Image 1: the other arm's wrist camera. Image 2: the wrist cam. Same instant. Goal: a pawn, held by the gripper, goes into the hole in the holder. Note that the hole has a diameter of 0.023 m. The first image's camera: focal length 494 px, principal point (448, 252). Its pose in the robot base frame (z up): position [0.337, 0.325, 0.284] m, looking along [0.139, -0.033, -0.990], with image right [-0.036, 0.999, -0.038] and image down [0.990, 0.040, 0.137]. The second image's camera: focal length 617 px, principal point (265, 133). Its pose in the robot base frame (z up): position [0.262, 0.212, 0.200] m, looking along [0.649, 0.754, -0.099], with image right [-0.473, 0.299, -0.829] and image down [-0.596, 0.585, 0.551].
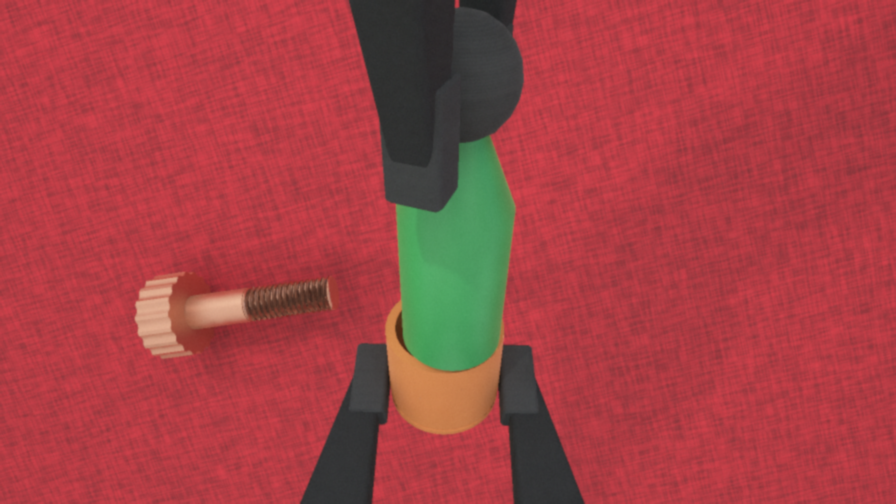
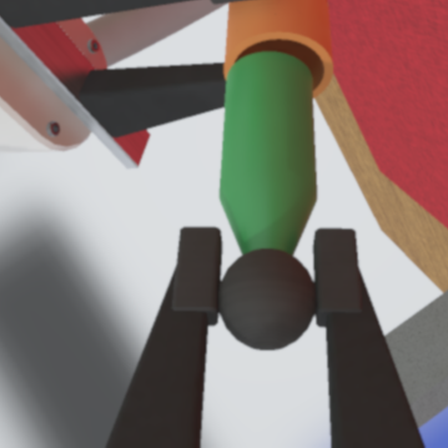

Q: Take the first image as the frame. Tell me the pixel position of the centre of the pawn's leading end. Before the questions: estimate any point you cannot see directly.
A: (451, 333)
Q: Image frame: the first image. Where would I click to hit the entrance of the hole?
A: (444, 325)
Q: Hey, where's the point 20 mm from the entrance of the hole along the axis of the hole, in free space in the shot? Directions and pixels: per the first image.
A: (445, 258)
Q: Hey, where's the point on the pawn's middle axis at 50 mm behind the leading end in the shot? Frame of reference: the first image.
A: (458, 124)
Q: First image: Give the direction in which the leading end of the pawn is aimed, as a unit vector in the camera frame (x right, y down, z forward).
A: [-0.02, 0.78, 0.62]
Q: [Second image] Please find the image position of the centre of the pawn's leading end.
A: (269, 80)
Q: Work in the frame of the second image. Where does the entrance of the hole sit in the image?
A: (278, 72)
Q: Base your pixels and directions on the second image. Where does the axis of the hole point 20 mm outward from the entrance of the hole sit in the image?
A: (278, 135)
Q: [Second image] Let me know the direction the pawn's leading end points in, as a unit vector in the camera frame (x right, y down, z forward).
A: [0.01, -0.80, 0.60]
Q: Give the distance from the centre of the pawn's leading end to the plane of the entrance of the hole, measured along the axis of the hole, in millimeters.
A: 0.6 mm
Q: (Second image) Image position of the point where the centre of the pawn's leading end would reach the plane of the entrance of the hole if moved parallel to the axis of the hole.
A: (269, 78)
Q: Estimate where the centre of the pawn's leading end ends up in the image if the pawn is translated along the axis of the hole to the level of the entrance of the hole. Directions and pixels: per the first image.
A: (451, 335)
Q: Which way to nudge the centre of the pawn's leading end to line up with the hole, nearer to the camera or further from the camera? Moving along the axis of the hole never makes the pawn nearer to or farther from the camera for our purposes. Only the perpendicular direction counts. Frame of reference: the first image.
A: Further
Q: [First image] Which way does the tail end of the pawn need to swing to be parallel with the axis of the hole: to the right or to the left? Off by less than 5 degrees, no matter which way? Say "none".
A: none
